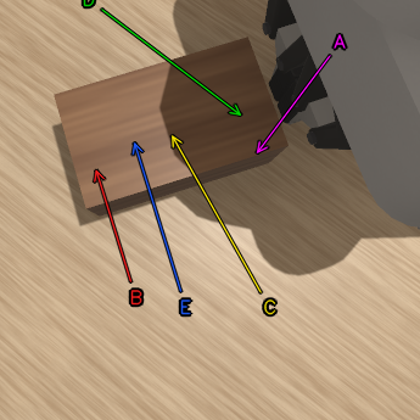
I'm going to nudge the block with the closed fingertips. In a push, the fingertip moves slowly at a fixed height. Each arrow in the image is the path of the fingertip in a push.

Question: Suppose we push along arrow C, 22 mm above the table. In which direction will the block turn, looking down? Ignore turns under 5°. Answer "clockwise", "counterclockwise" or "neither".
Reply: neither
